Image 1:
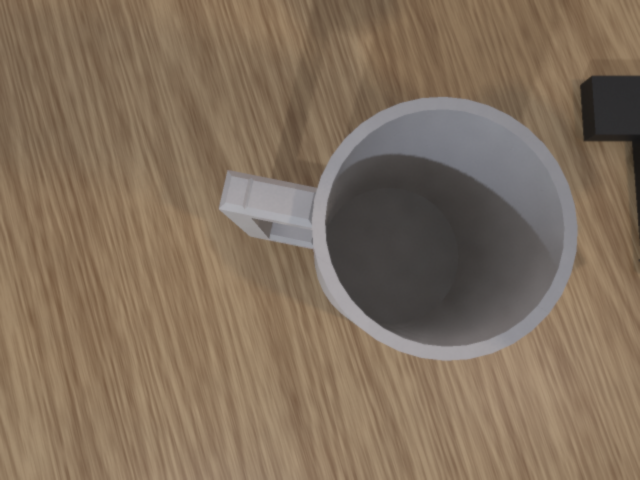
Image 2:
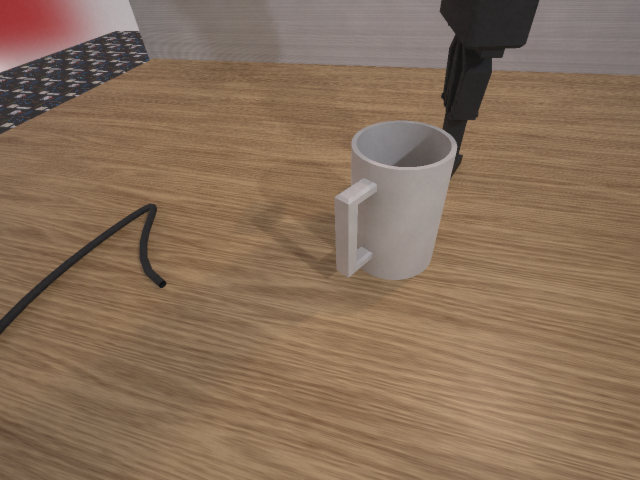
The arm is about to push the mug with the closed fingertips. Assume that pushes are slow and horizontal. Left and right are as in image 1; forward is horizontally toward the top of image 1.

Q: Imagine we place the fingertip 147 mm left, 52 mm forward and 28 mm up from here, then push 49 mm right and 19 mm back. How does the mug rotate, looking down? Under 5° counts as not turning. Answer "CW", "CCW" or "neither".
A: CW
